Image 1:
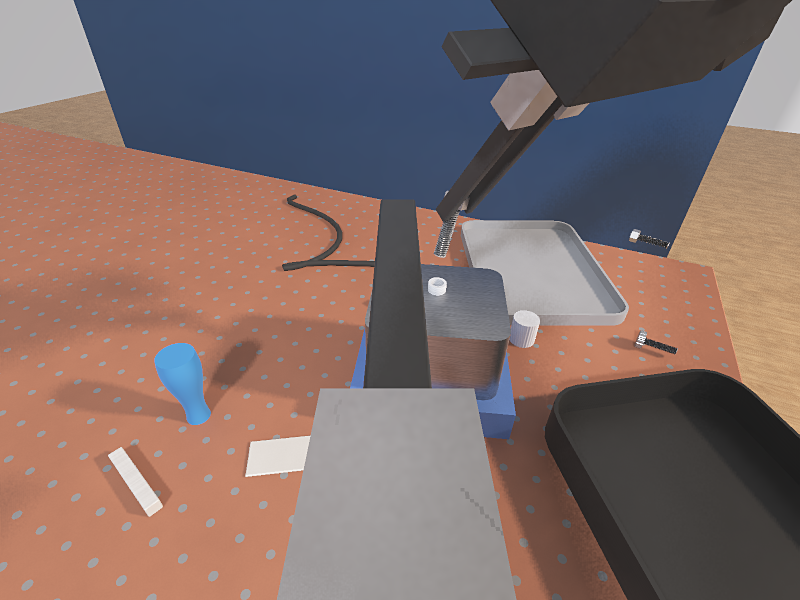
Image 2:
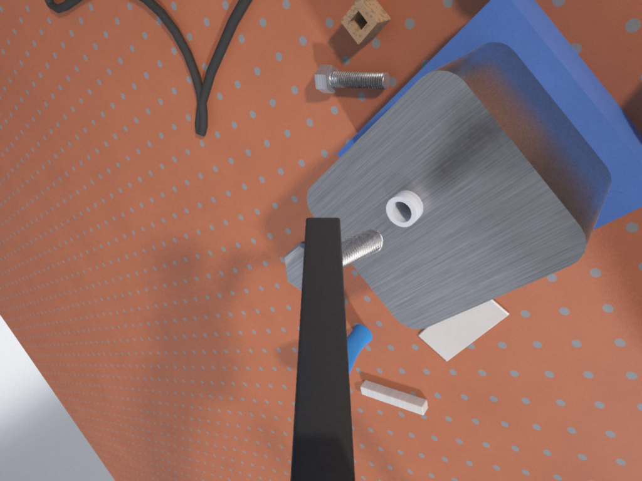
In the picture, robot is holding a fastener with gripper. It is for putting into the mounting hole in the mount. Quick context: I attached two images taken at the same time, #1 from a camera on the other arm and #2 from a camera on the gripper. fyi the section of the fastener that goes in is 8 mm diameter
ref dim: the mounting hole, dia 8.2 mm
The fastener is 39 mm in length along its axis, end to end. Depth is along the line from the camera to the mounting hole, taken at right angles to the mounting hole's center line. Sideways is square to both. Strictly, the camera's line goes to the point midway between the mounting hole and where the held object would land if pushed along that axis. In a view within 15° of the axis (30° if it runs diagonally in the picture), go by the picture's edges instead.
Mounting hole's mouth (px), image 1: [437, 282]
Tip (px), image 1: [439, 255]
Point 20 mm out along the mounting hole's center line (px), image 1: [439, 256]
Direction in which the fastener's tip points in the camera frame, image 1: [-0.24, 0.87, 0.43]
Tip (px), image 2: [372, 240]
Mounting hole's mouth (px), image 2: [400, 212]
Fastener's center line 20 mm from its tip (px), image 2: [340, 253]
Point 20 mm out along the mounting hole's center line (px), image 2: [373, 237]
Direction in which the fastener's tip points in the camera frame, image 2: [0.56, -0.20, 0.81]
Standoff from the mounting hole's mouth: 21.0 mm
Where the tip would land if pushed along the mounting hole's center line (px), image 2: [401, 214]
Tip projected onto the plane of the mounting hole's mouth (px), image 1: [437, 283]
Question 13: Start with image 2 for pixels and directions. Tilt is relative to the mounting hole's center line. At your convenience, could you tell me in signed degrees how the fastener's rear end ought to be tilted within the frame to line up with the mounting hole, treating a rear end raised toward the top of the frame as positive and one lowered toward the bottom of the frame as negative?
-10°
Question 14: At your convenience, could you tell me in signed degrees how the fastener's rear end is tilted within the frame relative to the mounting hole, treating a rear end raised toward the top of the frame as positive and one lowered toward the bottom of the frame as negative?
+10°
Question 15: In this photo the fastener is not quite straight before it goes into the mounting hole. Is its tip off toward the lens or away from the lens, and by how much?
Away from the lens, 13°
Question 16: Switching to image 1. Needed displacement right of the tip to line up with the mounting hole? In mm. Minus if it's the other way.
0.2
